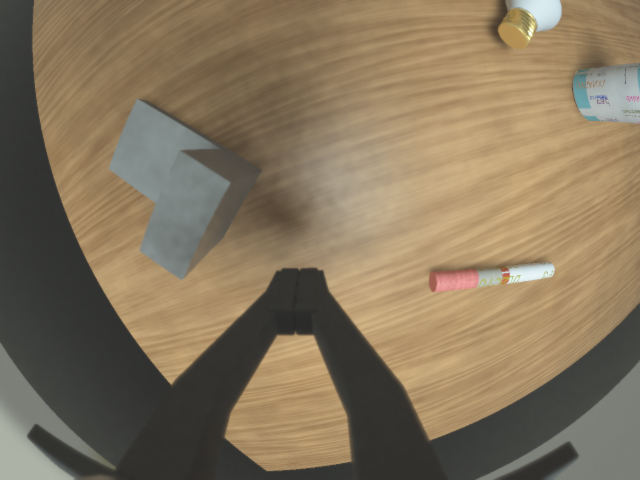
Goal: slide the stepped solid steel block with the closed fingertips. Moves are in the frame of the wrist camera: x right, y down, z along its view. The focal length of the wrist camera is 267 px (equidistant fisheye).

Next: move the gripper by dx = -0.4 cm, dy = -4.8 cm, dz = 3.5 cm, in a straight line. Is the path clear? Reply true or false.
true

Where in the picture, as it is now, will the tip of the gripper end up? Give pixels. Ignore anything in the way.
(298, 195)

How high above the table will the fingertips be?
1.2 cm

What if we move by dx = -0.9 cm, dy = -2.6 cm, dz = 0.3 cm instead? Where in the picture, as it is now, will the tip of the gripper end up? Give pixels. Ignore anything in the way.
(283, 227)

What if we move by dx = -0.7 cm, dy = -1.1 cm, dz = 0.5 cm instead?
(287, 256)

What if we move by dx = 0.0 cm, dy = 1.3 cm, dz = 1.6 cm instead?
(302, 296)

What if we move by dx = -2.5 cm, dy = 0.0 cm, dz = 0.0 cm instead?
(252, 278)

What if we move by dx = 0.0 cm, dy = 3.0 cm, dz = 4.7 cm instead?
(305, 311)

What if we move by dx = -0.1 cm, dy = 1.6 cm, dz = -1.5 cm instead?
(295, 316)

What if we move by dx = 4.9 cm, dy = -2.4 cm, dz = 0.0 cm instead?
(395, 232)
